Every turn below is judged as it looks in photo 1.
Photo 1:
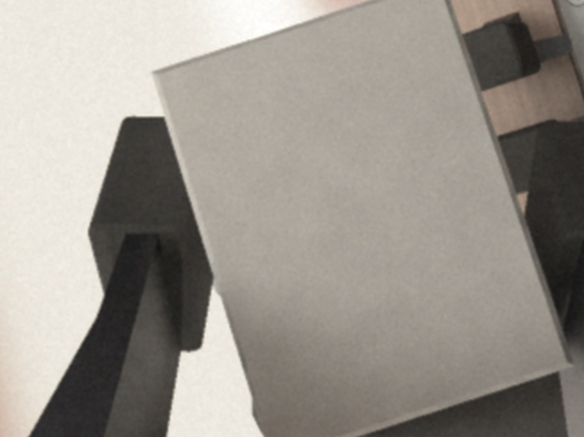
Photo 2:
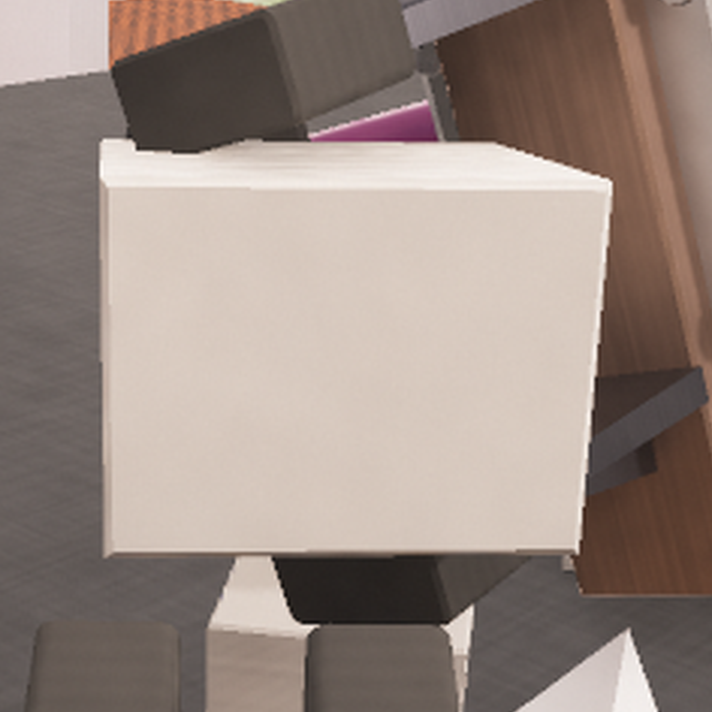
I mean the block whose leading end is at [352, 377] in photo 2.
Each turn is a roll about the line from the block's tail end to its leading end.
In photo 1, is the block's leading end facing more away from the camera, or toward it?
away

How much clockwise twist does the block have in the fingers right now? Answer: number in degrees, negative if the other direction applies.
-19

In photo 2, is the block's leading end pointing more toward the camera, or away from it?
toward

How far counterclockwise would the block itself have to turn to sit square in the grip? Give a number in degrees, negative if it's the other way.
-19
